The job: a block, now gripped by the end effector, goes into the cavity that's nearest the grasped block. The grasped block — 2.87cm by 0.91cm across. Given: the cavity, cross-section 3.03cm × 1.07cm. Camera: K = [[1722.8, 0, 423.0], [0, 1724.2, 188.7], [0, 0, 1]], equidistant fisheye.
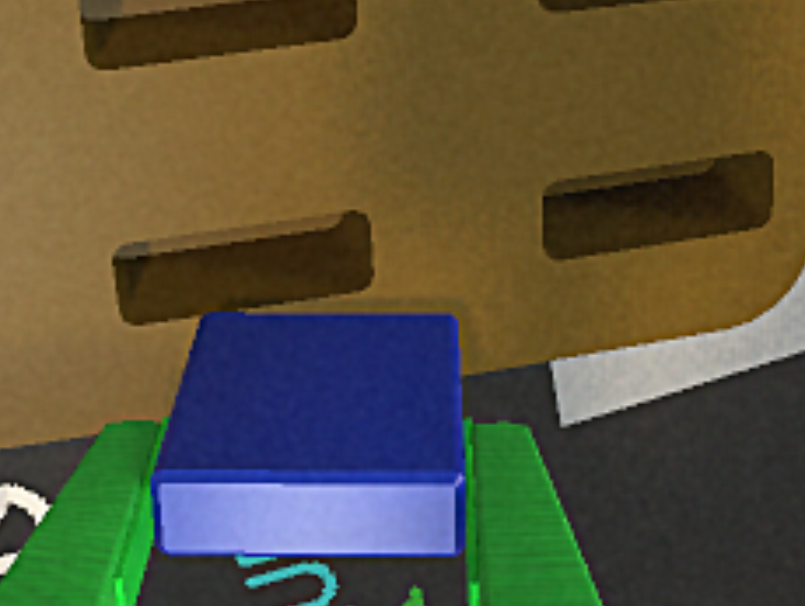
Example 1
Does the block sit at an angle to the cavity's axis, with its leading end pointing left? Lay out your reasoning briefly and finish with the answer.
Leading end at (329, 347)
30 mm back along its center line: (313, 473)
If it were straight, that would be at (389, 493)
The difference has a component of 63.7 px left
At about 10.41 px/mm, that's 63.7 / 10.41 = 6.1 mm
Its tail end leans asin(6.1 / 30) = 12° that way, so its leading end points right
Final answer: No
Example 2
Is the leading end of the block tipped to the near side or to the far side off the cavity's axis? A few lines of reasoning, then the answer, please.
Leading end at (329, 347)
30 mm back along its center line: (313, 473)
If it were straight, that would be at (389, 493)
The difference has a component of 39.5 px to the near side
At about 8.52 px/mm, that's 39.5 / 8.52 = 4.6 mm
Its tail end leans asin(4.6 / 30) = 9° that way, so its leading end points to the far side
Final answer: Far side
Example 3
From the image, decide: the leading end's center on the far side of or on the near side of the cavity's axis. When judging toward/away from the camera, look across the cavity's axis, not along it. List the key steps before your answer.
Leading end at (329, 347), cavity at (245, 268)
Gap along the axis ≈ 12.7 mm
Pushed straight in, it lands at (308, 296)
Its miss has a component of 48.7 px to the far side
Scale that way ≈ 7.57 px/mm
Offset = 48.7 / 7.57 = 6.4 mm
Final answer: Far side
